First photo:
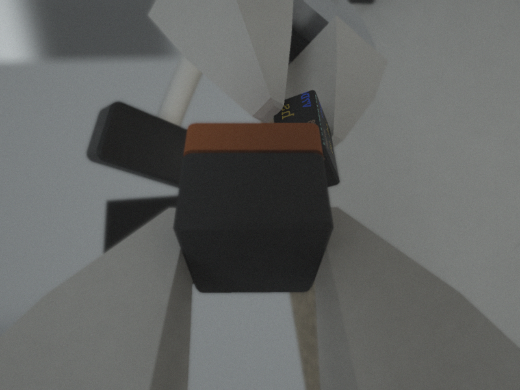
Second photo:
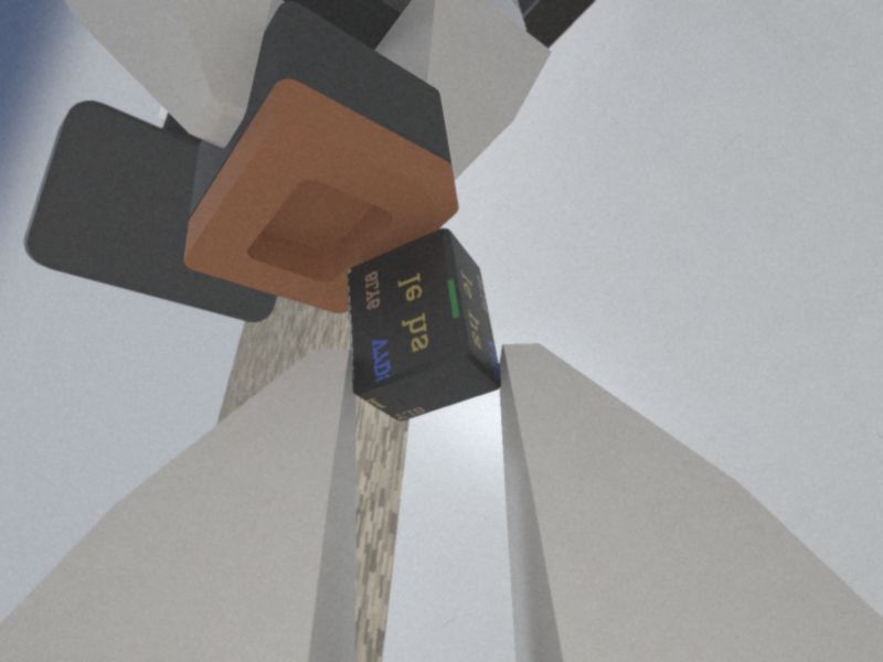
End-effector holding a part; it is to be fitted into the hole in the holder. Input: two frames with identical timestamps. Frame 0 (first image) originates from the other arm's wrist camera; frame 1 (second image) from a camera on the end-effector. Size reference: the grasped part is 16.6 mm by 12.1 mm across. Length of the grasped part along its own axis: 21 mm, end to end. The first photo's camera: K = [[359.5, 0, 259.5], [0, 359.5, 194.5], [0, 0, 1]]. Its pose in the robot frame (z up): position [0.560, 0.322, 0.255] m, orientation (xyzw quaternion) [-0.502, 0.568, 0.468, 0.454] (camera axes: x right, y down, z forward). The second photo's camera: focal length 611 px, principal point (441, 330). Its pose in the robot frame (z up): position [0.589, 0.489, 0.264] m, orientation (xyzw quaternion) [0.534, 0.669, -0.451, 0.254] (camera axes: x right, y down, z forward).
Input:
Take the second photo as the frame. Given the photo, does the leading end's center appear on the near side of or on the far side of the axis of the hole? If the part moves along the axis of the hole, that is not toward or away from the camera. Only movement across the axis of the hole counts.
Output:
Far side

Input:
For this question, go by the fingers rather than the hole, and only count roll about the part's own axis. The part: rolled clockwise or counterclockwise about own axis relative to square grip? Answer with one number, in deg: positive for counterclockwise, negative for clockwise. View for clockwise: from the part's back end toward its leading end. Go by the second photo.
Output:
27

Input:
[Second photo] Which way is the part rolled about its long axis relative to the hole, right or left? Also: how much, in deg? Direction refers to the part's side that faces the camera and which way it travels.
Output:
Right, 24 degrees

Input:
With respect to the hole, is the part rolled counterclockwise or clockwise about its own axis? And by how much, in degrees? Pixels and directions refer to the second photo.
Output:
Clockwise, 24 degrees

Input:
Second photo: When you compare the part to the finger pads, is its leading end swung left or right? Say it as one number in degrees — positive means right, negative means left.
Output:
-5

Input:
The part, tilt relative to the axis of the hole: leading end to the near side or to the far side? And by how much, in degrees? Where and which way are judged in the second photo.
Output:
Far side, 1 degree

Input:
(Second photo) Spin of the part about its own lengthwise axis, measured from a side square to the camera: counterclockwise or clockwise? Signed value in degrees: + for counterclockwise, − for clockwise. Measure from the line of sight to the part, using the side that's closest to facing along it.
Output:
25
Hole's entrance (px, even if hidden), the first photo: (253, 172)
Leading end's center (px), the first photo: (309, 173)
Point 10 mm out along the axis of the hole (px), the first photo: (253, 141)
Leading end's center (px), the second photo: (414, 267)
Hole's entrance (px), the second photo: (318, 236)
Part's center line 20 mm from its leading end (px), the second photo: (429, 388)
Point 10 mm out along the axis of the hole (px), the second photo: (319, 295)
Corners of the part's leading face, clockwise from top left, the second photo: (349, 268), (444, 226), (476, 267), (388, 303)
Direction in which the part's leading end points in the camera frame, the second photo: [-0.12, -0.84, 0.53]
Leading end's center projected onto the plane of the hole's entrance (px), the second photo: (413, 255)
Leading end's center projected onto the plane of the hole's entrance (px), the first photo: (310, 180)

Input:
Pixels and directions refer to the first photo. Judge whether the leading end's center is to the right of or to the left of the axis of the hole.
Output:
Right

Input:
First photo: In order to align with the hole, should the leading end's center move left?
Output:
Yes
